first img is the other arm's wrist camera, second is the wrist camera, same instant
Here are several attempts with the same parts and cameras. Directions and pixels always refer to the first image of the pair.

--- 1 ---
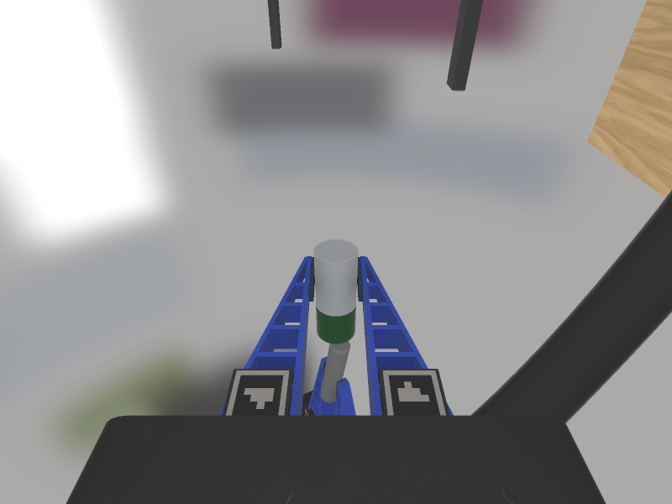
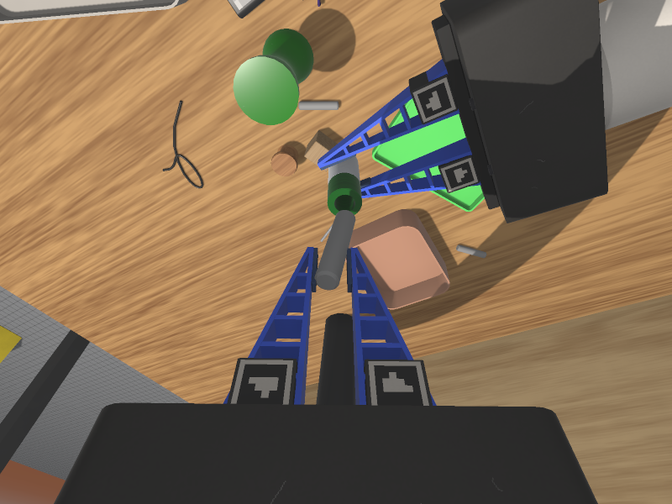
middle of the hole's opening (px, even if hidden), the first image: x=336, y=330
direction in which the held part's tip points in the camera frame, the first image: [0.12, -0.76, -0.64]
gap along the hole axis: 9 mm

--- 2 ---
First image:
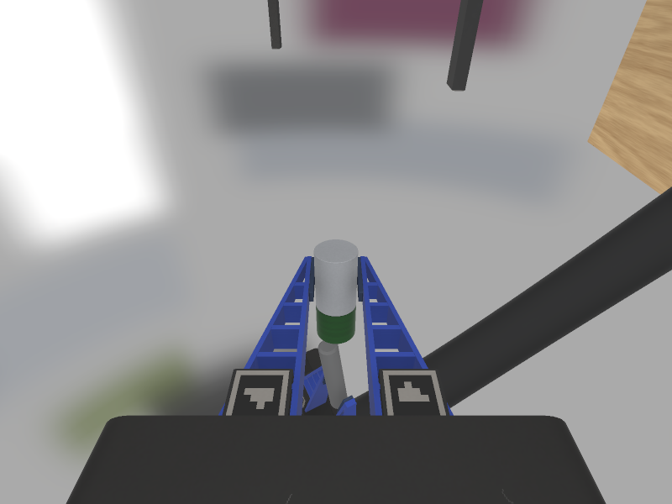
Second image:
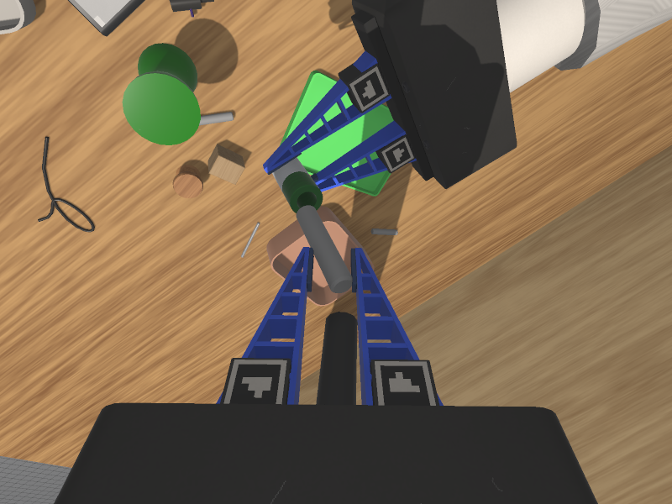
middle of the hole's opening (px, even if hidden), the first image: x=336, y=330
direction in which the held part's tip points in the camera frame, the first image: [-0.12, -0.81, -0.58]
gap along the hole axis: 13 mm
